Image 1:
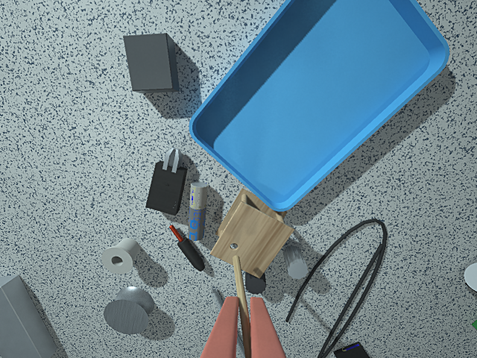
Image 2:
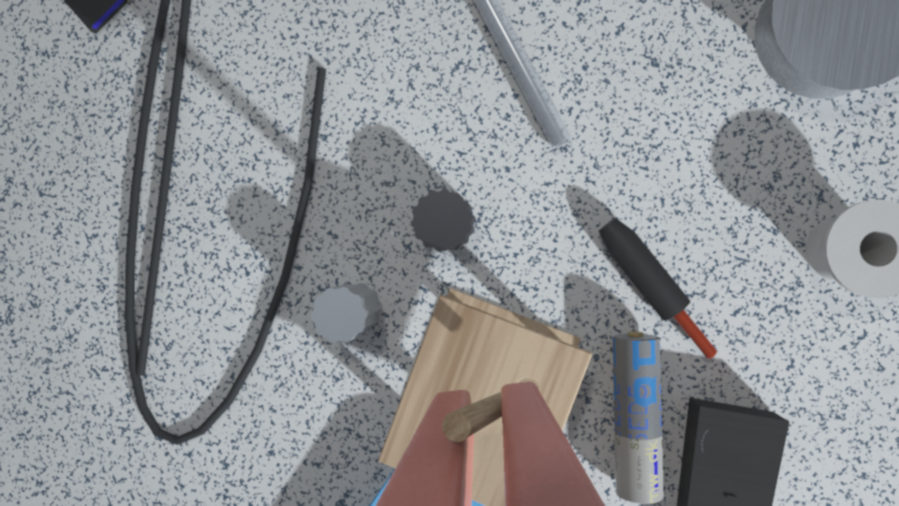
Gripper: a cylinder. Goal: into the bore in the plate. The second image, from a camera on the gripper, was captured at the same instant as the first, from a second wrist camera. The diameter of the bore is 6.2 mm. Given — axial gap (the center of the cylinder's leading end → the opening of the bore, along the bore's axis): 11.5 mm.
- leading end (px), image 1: (235, 257)
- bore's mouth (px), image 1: (234, 246)
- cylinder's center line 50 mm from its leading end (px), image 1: (247, 334)
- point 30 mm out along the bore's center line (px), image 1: (231, 274)
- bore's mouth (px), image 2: (526, 388)
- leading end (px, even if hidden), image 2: (519, 394)
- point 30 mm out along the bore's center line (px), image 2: (530, 417)
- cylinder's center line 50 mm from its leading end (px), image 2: (474, 417)
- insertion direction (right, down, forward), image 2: [0.10, 0.00, 1.00]
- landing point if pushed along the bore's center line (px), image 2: (519, 385)
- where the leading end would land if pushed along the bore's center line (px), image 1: (236, 248)

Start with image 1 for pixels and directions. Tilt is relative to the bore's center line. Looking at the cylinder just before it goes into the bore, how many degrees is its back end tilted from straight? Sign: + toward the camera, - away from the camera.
-9°

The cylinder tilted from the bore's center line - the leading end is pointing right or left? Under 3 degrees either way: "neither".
left

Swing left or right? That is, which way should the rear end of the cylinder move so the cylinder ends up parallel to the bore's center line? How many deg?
left, 10 degrees

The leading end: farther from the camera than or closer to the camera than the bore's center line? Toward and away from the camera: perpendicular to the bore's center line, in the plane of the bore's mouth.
farther
